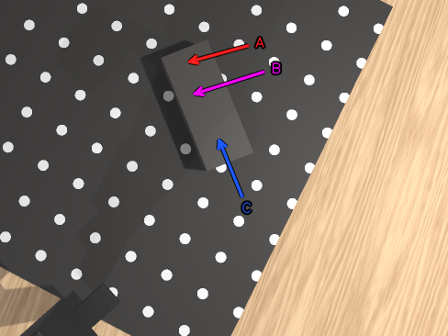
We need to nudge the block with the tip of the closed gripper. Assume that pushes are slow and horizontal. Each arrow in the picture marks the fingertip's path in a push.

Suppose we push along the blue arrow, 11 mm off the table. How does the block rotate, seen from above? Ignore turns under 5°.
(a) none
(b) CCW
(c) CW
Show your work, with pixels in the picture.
The push goes from (242, 196) to (219, 140).
In the picture, it goes mostly up.
The center of mass is at (205, 106).
The push's line passes through the center of mass.
Pushing up, through the center of mass, slides it with almost no turn.
Answer: a
